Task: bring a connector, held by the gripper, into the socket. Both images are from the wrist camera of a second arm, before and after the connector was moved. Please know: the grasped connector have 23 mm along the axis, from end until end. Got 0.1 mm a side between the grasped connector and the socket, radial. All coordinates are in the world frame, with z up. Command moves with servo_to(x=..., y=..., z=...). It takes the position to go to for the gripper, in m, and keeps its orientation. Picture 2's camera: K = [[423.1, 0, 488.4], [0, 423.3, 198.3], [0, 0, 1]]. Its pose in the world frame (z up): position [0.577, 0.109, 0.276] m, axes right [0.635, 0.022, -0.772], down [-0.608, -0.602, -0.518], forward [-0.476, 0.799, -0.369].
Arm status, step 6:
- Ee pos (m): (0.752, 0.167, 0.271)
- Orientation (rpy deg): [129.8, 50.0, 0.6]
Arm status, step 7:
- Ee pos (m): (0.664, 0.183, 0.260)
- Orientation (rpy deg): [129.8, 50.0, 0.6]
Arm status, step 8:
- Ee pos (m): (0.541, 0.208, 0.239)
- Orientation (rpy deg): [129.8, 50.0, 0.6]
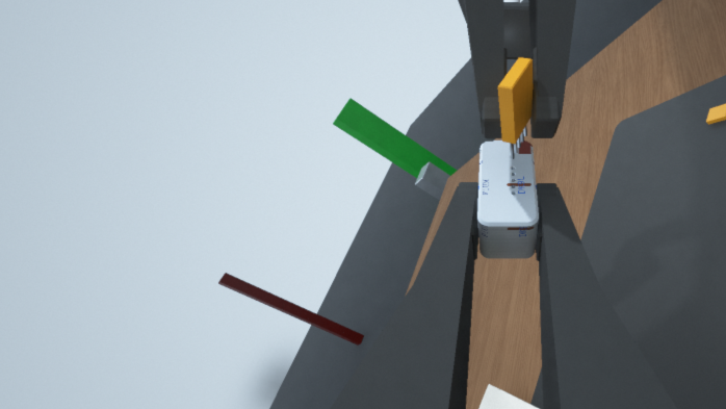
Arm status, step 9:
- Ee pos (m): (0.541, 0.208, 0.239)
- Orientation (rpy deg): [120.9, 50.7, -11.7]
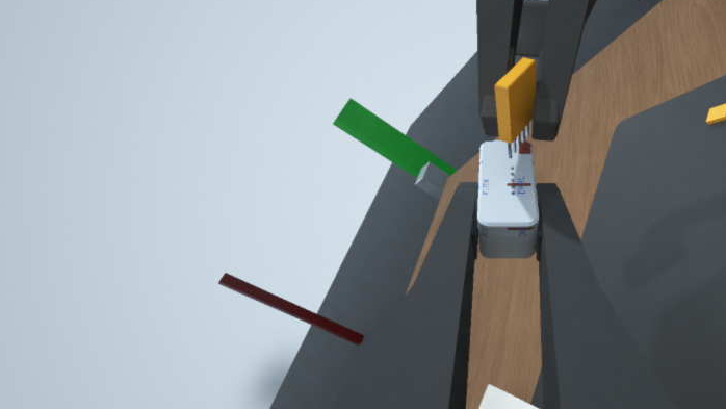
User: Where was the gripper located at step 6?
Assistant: (0.752, 0.167, 0.271)
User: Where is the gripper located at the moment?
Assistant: (0.541, 0.208, 0.239)
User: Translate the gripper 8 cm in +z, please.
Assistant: servo_to(x=0.541, y=0.208, z=0.319)
